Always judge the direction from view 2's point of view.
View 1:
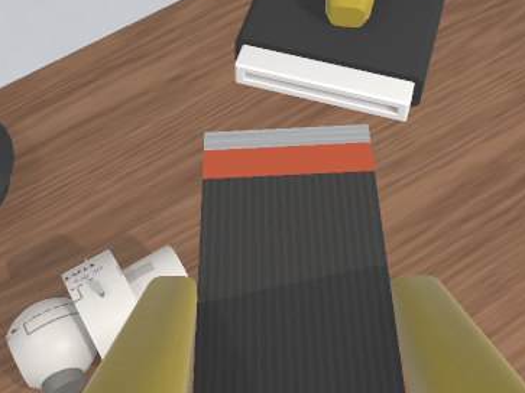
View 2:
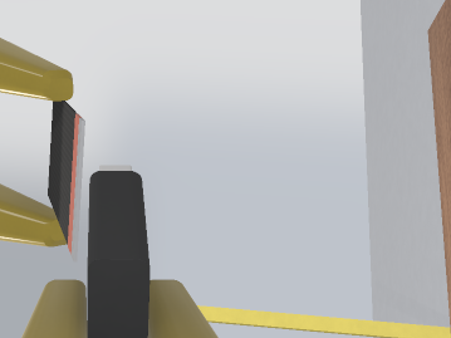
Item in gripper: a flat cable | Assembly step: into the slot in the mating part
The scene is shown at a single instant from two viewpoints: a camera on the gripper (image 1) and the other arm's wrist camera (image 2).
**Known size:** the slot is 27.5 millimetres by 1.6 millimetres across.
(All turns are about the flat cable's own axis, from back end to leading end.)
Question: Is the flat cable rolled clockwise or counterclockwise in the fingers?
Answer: clockwise
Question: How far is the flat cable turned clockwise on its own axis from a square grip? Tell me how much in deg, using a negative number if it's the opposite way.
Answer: 4
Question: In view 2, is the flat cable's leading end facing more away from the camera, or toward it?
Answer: toward
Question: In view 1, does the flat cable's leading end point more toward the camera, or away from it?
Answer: away
